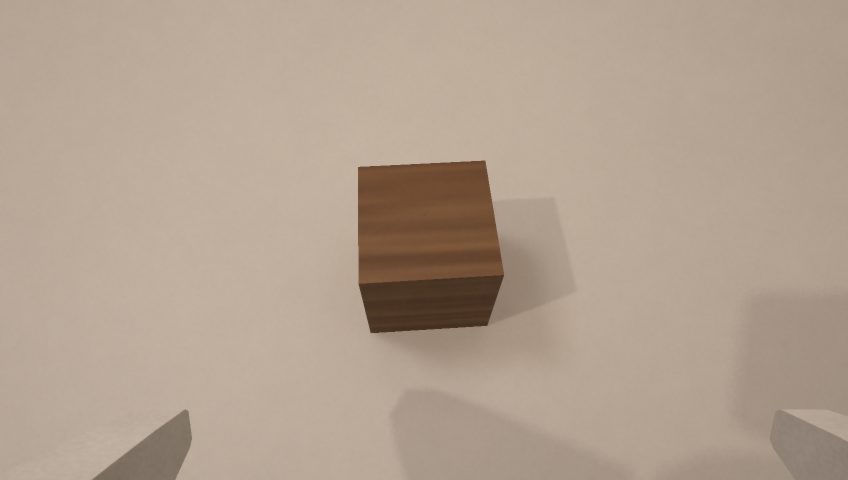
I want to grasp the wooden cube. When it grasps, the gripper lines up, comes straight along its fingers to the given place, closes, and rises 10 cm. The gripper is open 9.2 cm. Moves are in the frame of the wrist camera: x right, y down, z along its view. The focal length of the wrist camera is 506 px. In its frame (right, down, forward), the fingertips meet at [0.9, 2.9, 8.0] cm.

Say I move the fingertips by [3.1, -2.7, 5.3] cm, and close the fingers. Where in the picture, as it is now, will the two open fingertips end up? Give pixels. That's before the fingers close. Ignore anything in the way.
[403, 247] and [752, 248]

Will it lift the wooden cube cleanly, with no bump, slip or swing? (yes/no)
no
